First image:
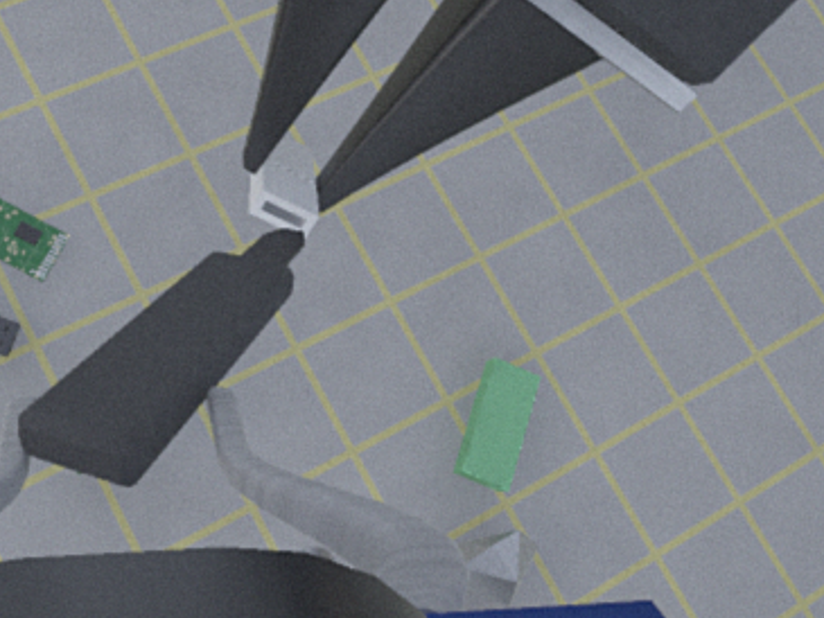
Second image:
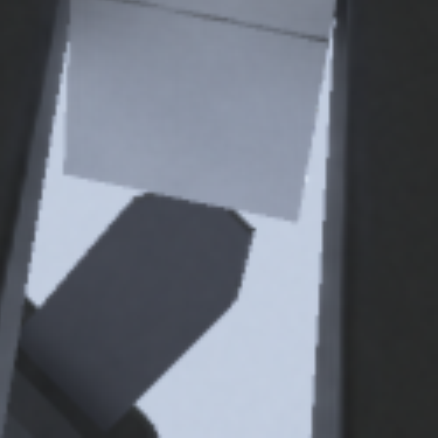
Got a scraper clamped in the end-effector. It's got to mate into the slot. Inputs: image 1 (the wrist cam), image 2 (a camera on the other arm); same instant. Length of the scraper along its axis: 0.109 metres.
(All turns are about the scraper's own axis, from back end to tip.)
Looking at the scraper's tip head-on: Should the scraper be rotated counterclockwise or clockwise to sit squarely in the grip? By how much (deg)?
Clockwise, 3.6°
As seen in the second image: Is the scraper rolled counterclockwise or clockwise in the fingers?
Counterclockwise
